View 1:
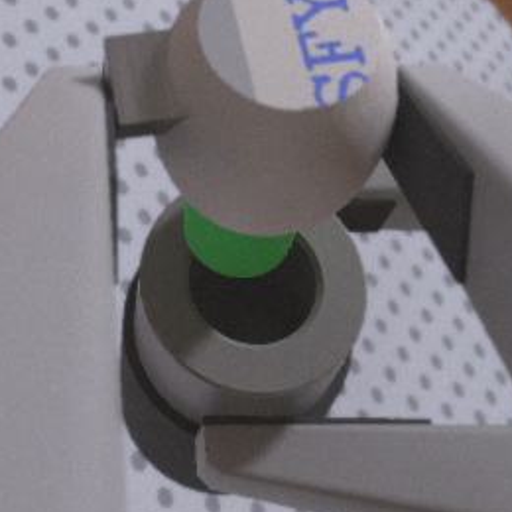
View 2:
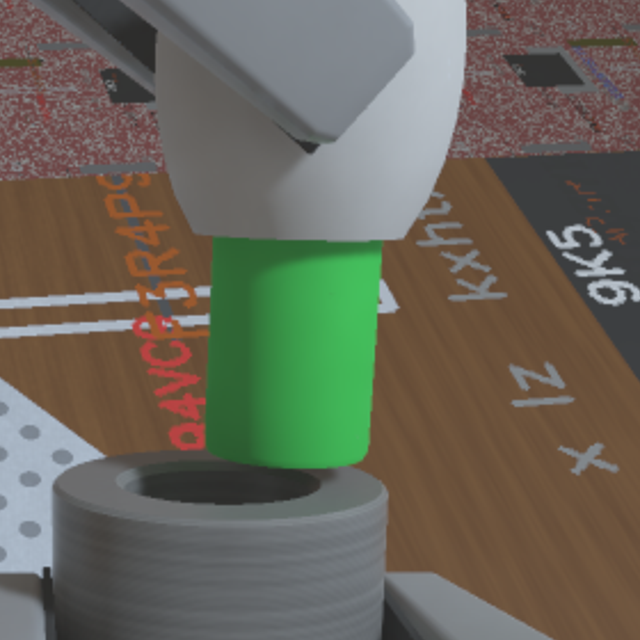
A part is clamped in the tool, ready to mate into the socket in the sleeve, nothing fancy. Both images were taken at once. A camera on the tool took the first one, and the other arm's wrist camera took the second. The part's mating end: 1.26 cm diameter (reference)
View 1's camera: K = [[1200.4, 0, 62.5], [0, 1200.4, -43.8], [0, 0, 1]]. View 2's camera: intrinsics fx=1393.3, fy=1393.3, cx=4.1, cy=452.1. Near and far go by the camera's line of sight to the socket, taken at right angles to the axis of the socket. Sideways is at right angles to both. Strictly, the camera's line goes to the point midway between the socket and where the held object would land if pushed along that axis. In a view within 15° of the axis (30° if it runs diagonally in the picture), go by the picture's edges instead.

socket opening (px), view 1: (252, 278)
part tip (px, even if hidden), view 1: (237, 226)
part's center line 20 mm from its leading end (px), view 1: (258, 146)
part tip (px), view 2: (284, 452)
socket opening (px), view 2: (217, 480)
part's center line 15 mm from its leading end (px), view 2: (295, 259)
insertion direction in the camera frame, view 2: [0.01, 0.98, 0.20]
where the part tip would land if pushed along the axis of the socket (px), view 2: (283, 476)
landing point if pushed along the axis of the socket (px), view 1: (235, 232)
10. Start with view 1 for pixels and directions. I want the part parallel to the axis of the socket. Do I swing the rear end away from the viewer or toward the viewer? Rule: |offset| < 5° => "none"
none
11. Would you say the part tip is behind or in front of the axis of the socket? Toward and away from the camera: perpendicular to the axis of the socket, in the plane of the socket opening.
behind
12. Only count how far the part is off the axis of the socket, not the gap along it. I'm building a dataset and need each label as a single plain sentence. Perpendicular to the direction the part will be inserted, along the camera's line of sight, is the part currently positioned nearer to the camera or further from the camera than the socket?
It is positioned further from the camera.
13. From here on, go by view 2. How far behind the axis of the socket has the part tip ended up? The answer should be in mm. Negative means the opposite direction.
2.4
